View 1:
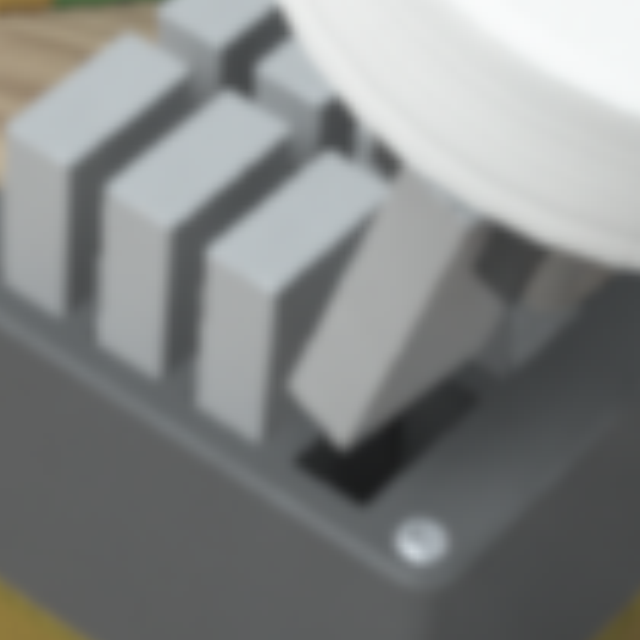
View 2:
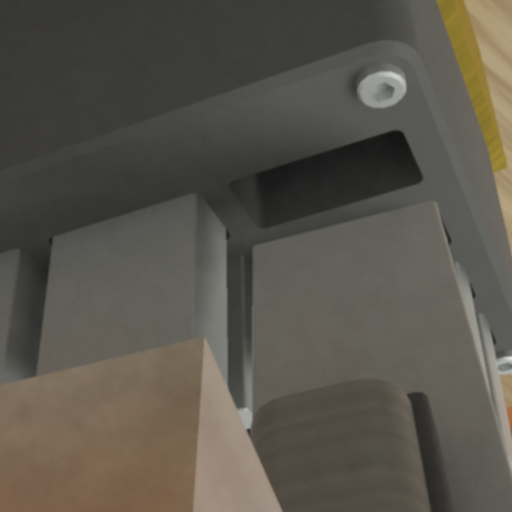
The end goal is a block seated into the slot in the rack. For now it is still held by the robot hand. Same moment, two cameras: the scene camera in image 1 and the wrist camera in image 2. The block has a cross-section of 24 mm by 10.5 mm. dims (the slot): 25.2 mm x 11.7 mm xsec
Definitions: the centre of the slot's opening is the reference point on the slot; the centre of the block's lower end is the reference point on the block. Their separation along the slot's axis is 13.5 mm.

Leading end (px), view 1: [385, 366]
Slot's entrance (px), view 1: [387, 430]
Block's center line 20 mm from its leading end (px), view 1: [429, 288]
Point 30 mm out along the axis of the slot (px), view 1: [411, 259]
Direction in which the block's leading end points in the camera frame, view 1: [-0.24, 0.45, 0.86]
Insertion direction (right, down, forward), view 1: [-0.08, 0.68, 0.73]
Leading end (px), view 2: [351, 254]
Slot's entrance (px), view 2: [325, 182]
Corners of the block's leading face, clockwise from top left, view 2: [251, 245], [435, 198], [450, 264], [274, 306]
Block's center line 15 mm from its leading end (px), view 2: [361, 328]
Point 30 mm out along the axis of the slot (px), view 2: [343, 369]
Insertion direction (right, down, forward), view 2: [-0.03, -0.82, 0.58]
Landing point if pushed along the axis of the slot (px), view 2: [343, 177]
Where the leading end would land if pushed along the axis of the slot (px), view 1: [375, 441]
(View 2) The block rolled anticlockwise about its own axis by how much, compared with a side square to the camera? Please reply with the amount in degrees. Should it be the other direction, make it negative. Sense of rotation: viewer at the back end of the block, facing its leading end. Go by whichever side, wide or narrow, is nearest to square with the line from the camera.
+7.3
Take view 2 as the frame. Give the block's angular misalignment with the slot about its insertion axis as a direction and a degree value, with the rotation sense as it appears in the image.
clockwise 6.7 deg
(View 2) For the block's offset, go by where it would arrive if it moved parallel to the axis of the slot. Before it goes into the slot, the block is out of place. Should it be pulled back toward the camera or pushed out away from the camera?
Pushed out
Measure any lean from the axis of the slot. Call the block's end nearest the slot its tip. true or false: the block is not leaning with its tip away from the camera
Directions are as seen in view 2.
false
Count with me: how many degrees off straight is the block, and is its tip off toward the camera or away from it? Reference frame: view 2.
17.8 degrees, away from the camera.
